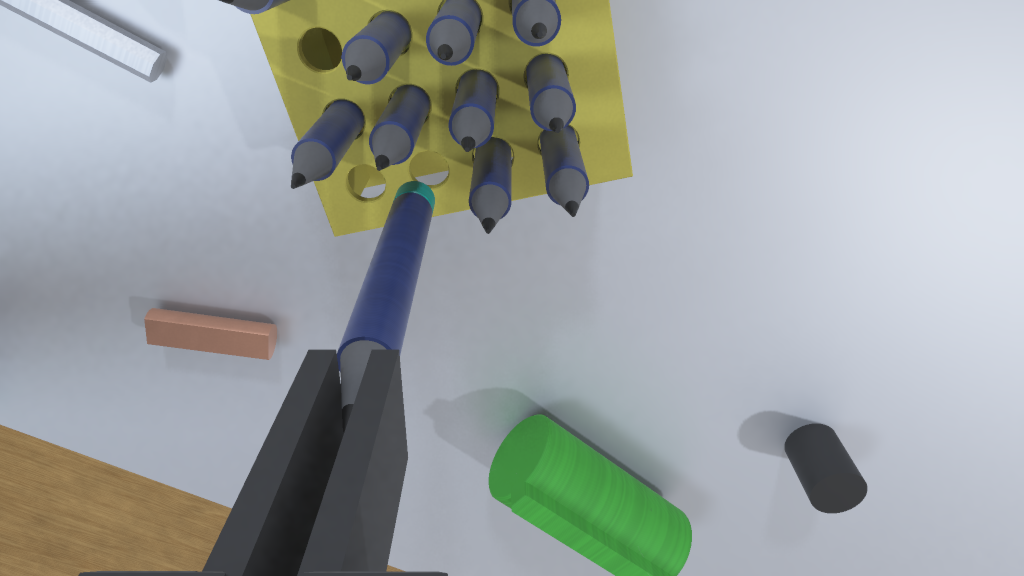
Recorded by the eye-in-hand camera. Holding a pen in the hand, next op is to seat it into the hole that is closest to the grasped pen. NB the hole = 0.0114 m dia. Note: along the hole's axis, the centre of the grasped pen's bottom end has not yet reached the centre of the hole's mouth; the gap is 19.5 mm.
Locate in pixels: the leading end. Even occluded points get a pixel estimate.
[415, 198]

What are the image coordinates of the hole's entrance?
[428, 170]

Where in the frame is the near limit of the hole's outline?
[434, 152]

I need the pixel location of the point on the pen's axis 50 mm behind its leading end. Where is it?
[387, 292]

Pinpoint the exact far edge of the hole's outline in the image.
[423, 188]

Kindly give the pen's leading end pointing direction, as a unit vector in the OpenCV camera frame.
[-0.01, -0.49, 0.87]

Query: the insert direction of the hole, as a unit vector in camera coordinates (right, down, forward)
[0.00, -0.49, 0.87]

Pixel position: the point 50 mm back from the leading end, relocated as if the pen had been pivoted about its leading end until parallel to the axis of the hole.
[385, 292]

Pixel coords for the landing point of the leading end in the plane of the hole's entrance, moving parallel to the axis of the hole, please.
[423, 172]

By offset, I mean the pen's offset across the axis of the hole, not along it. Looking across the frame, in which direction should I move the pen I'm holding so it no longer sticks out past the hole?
To the right.

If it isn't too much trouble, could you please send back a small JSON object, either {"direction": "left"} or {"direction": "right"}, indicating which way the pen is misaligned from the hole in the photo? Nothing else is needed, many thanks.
{"direction": "left"}

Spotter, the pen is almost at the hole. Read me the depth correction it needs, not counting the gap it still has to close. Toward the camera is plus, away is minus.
+1 mm

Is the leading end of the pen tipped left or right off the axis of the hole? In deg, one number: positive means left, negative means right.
0
